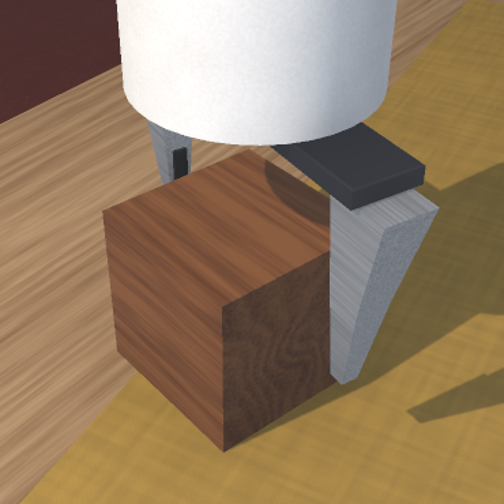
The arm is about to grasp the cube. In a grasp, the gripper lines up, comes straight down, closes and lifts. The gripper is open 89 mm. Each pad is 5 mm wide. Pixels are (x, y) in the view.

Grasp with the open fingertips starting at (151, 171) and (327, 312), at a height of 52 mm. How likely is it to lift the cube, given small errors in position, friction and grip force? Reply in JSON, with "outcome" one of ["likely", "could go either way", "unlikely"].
{"outcome": "likely"}
